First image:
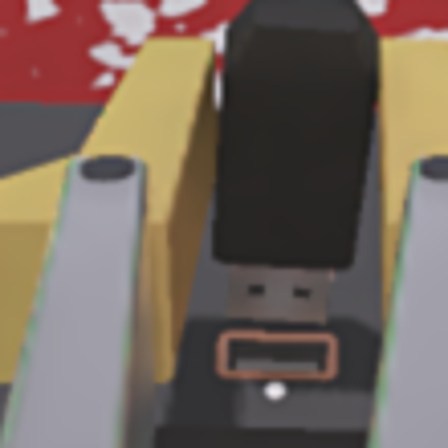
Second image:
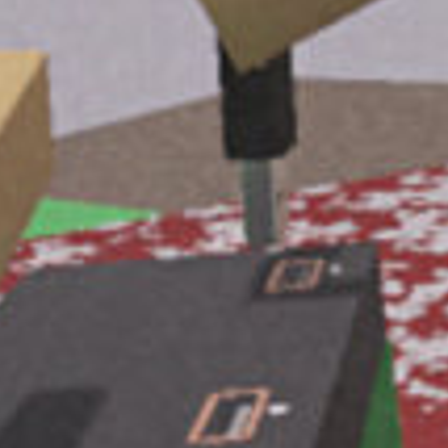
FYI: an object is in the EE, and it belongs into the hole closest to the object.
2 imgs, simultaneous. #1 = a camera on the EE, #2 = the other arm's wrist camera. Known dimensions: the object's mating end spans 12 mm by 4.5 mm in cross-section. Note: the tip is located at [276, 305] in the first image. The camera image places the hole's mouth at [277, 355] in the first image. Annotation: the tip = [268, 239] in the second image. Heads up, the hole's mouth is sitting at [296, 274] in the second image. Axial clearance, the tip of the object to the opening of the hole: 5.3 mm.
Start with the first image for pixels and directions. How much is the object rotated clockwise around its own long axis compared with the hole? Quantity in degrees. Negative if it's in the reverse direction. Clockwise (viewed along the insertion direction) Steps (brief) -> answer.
Across its tip, its midline runs from [226, 302] to [327, 308]
Matched to the hole, that would run from [226, 302] to [327, 308]
So it's rolled about 0°
Final answer: 0
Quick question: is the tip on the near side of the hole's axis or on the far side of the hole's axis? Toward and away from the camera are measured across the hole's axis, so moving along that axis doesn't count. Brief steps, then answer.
The first image: tip at [276, 305], hole at [277, 355]
The second image: tip at [268, 239], hole at [296, 274]
Let g be the gap along the axis, d the offset away from the first image's camera, and s the offset to the right in the first image
s ≈ -0.1 mm
In the first image it looks 5.8 mm out along the axis: 0.6 g + 0.8 d = 5.8
In the second image it looks 5.2 mm out along the axis: 0.96 g + 0.03 d + 0.27 s = 5.2
Solving: g = 5.3 mm, d = 3.2 mm
Final answer: Far side
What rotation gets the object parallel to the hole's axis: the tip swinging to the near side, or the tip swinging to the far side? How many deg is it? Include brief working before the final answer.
If it were straight, the object would be seen about 39° from end-on
It's seen about 37° from end-on
Its top leans 39 - 37 = 2° to the near side, so its tip points to the far side
Final answer: 2 degrees to the near side
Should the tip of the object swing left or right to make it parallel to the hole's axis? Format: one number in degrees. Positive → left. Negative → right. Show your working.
Tip at [276, 305]
30 mm back along its center line: [294, 134]
If it were straight, that would be at [277, 126]
The difference has a component of 17.1 px right
At about 9.44 px/mm, that's 17.1 / 9.44 = 1.8 mm
Its top leans asin(1.8 / 30) = 3° that way, so its tip points left
Final answer: -3
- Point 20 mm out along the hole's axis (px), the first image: [277, 244]
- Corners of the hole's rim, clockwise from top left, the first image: [226, 338], [329, 340], [328, 373], [224, 371]
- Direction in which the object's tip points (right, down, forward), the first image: [-0.10, 0.72, 0.68]
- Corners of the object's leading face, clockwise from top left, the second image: [258, 231], [290, 230], [277, 247], [244, 249]
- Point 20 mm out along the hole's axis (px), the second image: [280, 131]
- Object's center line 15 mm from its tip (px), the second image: [260, 130]
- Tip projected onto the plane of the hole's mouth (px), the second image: [272, 276]
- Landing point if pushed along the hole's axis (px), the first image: [276, 333]
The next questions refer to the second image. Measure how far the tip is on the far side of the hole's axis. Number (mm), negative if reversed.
0.4
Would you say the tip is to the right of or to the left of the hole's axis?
Left
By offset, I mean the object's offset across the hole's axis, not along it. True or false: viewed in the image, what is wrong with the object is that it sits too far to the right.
False
